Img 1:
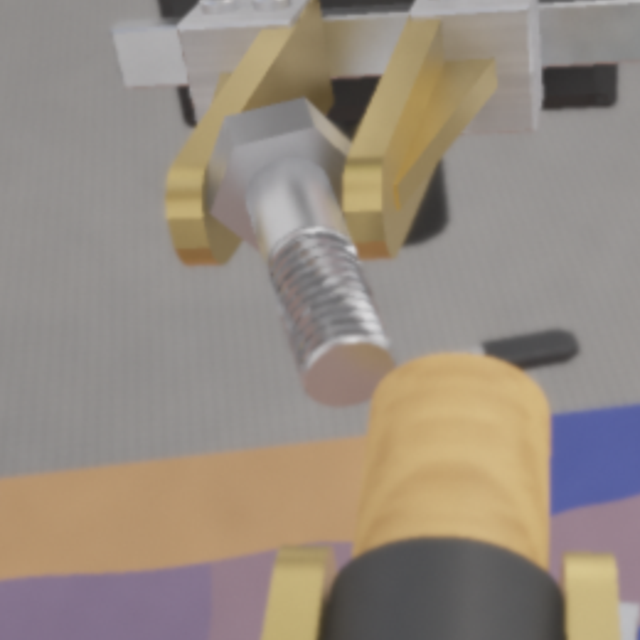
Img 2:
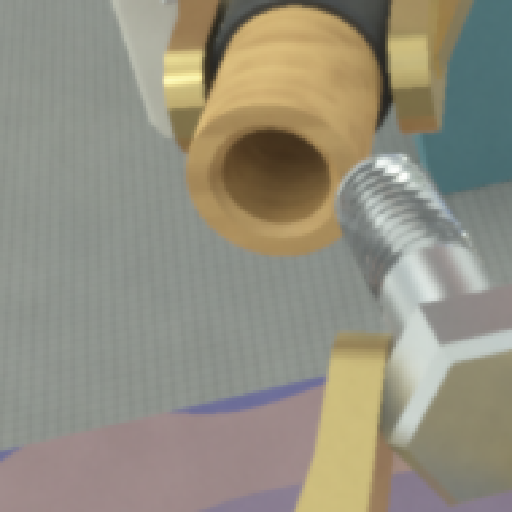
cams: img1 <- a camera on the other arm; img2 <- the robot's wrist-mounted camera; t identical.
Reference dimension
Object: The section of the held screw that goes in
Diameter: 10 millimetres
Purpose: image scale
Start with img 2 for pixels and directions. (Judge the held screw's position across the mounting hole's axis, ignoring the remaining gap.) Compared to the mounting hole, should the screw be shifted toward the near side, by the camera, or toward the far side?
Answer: Toward the far side, 4 mm.
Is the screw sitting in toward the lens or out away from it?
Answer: in
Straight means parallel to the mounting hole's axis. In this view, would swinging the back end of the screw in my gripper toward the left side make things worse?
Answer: No
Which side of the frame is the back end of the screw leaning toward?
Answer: Right
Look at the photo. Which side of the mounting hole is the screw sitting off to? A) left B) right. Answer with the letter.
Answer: B
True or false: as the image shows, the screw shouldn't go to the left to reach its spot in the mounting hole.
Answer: False
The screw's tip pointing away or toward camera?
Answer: away
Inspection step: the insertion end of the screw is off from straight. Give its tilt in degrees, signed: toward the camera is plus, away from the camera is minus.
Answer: -7°
